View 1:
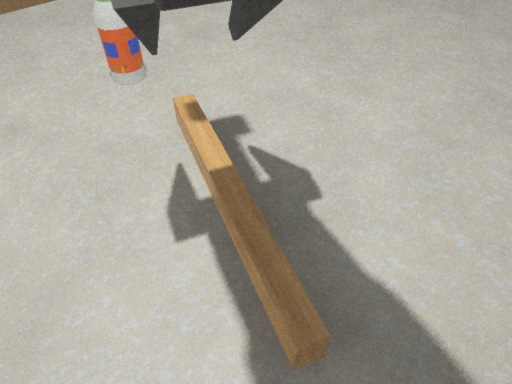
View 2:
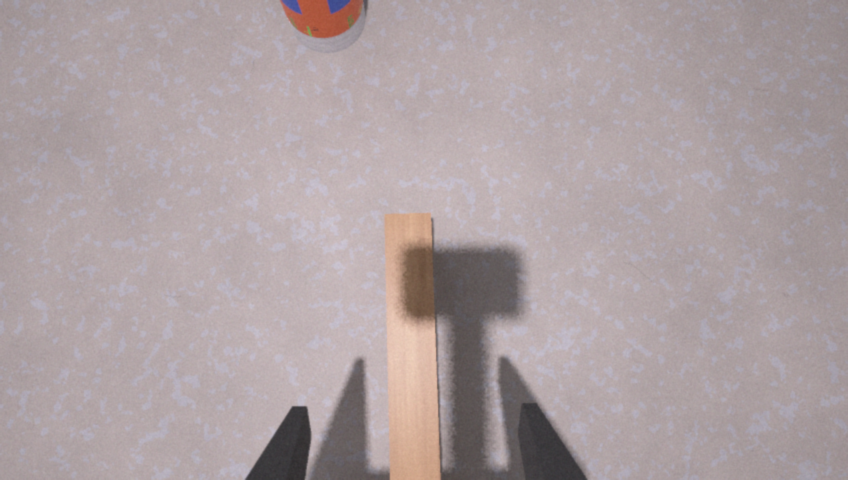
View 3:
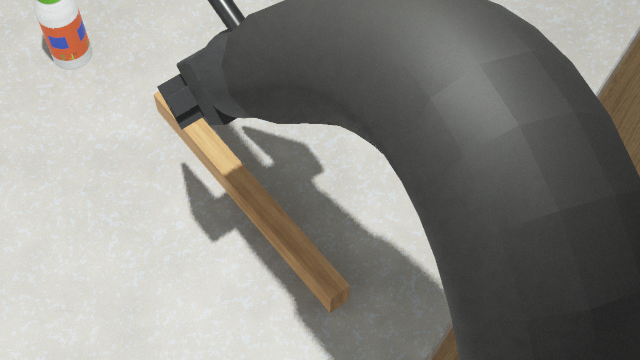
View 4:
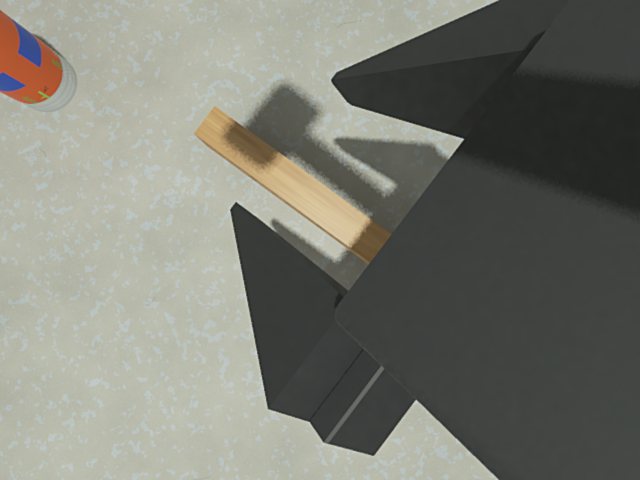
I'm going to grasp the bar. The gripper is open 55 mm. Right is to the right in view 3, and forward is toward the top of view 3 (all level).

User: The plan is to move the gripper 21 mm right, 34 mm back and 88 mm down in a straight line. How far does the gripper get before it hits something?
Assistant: All the way
